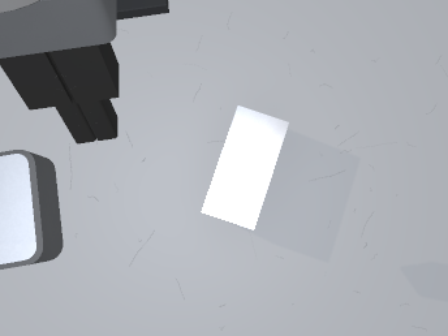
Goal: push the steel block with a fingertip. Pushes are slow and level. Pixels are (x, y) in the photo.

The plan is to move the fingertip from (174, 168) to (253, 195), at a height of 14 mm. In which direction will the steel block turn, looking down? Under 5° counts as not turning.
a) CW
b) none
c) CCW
c
